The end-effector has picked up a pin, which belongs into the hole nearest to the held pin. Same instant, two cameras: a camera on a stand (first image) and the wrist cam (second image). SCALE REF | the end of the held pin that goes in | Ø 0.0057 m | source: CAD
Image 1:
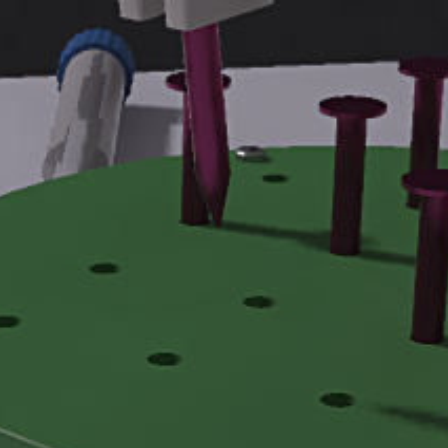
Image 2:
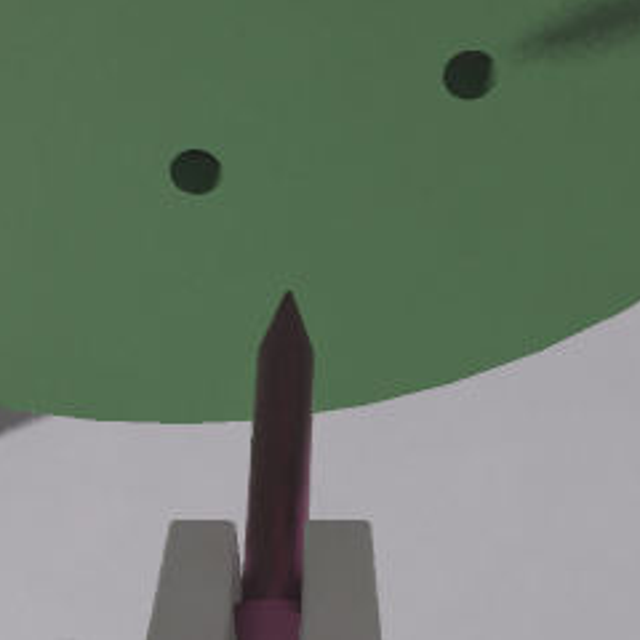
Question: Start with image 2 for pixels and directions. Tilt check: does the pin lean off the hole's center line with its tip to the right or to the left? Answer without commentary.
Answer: Right
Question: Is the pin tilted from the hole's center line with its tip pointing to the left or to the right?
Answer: Right
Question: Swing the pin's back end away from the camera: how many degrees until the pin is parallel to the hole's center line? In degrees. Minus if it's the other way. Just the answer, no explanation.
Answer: -6
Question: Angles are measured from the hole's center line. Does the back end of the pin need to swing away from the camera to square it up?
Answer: No
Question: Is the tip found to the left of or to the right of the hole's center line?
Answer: Right
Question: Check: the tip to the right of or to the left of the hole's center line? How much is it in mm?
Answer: 10.1 mm right
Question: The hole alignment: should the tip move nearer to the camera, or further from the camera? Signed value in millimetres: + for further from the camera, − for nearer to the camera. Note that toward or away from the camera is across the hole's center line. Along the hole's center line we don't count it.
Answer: 3.0
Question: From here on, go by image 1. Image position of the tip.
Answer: [218, 226]
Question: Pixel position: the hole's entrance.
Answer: [164, 359]
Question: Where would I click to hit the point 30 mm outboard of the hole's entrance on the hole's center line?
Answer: [168, 186]
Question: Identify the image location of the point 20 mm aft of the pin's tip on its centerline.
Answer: [206, 105]
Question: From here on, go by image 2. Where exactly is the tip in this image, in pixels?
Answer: [288, 293]
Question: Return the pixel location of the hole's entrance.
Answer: [196, 172]
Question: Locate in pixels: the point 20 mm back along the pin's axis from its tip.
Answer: [281, 445]
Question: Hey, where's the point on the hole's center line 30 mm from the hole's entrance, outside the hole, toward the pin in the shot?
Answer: [188, 342]
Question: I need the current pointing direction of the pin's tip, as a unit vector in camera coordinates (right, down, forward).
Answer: [0.00, -0.79, 0.61]
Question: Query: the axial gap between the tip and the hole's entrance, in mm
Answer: 25.5
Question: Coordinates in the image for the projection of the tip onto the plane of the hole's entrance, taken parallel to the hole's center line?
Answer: [285, 153]
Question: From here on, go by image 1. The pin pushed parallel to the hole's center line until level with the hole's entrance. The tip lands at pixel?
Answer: [213, 374]
